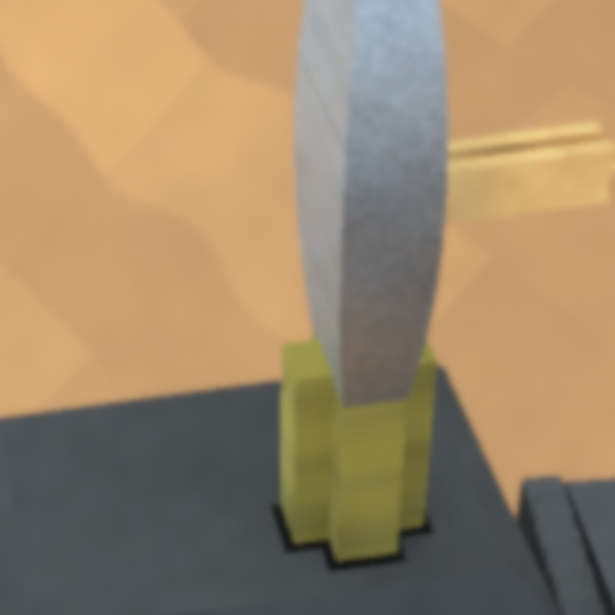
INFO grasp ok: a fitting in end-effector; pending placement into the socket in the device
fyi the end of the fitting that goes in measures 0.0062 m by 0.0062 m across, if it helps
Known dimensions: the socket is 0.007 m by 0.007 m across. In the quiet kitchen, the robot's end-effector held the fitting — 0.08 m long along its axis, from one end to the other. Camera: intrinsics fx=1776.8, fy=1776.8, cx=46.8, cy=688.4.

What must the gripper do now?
It's lined up and straight, so slide it straight in.
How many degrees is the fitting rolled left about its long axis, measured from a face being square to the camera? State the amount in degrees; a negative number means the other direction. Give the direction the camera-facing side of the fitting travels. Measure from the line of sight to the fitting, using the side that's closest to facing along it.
-14.5
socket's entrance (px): [351, 518]
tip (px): [351, 516]
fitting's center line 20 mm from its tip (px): [368, 122]
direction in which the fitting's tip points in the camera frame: [0.09, 0.71, 0.70]
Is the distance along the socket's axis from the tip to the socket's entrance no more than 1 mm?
yes
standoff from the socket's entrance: 0 mm
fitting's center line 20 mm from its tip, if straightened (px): [368, 122]
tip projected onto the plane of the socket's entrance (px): [351, 518]
